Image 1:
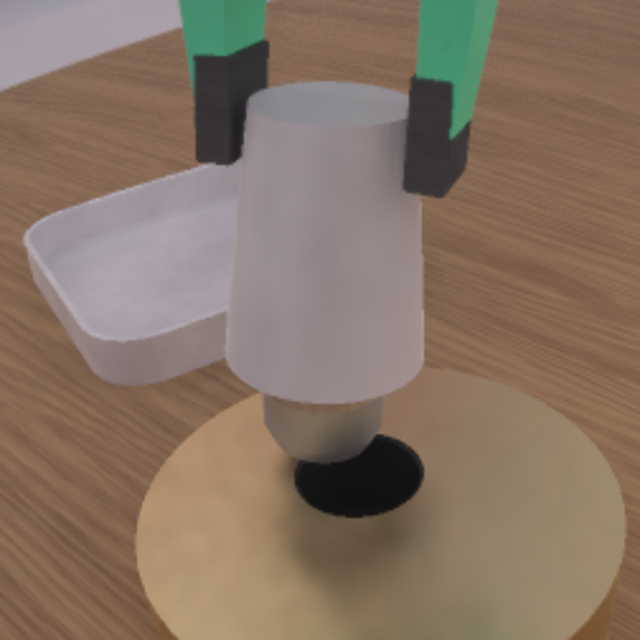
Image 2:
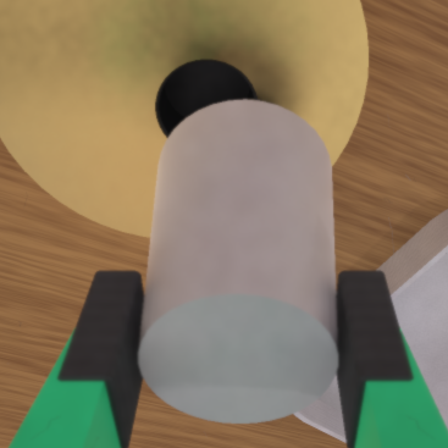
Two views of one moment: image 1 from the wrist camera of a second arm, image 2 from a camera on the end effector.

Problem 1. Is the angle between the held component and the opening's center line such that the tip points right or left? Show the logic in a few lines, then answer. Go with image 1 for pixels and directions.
Tip at (322, 434)
50 mm back along its center line: (327, 246)
If it were straight, that would be at (303, 251)
The difference has a component of 25.1 px right
At about 4.64 px/mm, that's 25.1 / 4.64 = 5.4 mm
Its tail end leans asin(5.4 / 50) = 6° that way, so its tip points left
So: left
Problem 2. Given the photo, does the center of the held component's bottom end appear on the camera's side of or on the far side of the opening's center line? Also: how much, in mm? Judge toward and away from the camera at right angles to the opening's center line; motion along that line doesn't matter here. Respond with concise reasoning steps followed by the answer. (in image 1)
Image 1: tip at (322, 434), opening at (358, 473)
Image 2: tip at (246, 135), opening at (207, 109)
Let g be the gap along the axis, d the offset away from image 1's camera, and s the offset to the right in image 1
s ≈ -7.8 mm
In image 1 it looks 10.3 mm out along the axis: 0.76 g + 0.65 d + 0.01 s = 10.3
In image 2 it looks 7.5 mm out along the axis: 0.36 g + 0.84 d + 0.41 s = 7.5
Solving: g = 4.4 mm, d = 10.9 mm
So: far side, 10.9 mm
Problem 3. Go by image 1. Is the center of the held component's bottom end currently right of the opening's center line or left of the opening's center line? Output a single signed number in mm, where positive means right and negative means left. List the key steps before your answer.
Tip at (322, 434), opening at (358, 473)
Gap along the axis ≈ 4.3 mm
Pushed straight in, it lands at (324, 447)
Its miss has a component of 32.2 px left
Scale that way ≈ 4.11 px/mm
Offset = 32.2 / 4.11 = 7.8 mm
So: -7.8
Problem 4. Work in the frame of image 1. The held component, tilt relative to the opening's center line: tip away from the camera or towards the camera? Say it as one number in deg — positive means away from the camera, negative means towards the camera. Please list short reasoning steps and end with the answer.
Tip at (322, 434)
50 mm back along its center line: (327, 246)
If it were straight, that would be at (303, 251)
The difference has a component of 4.4 px away from the camera
At about 2.07 px/mm, that's 4.4 / 2.07 = 2.1 mm
Its tail end leans asin(2.1 / 50) = 2° that way, so its tip points towards the camera
So: -2
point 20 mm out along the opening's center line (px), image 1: (353, 405)
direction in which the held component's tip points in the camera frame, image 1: [-0.06, 0.78, 0.62]
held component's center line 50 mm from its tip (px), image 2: (242, 242)
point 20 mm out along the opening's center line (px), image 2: (207, 136)
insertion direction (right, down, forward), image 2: [-0.08, -0.47, 0.88]
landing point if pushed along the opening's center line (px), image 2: (245, 129)
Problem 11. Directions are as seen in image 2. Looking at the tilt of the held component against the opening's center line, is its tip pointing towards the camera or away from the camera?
towards
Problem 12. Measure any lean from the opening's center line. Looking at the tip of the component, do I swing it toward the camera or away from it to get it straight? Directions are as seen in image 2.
Away
